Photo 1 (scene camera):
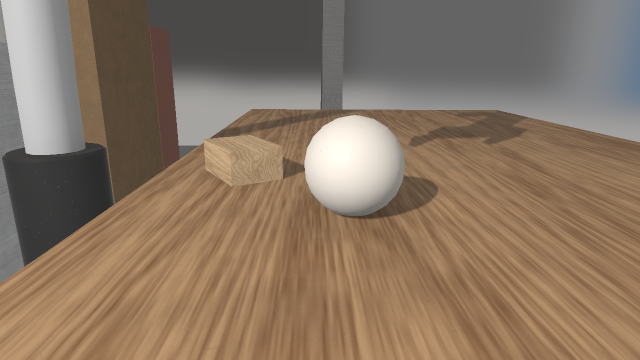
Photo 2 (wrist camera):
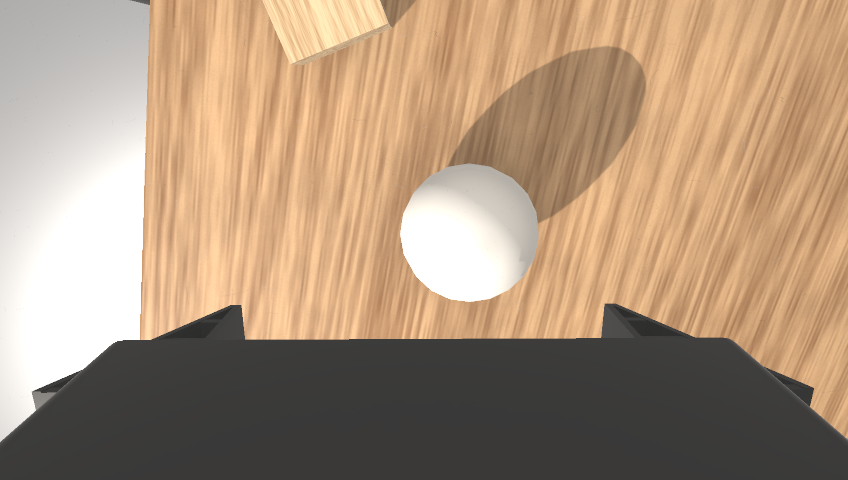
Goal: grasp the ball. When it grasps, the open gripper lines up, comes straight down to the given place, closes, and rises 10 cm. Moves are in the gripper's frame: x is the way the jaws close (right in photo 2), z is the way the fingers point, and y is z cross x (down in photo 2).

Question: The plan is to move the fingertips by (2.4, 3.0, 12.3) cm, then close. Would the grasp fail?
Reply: Yes

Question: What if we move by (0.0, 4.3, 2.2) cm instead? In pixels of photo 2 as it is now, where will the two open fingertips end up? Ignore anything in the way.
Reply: (278, 422) and (568, 421)

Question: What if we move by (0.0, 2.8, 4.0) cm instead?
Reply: (288, 352) and (557, 351)

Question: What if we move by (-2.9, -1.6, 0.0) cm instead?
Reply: (122, 272) and (493, 270)
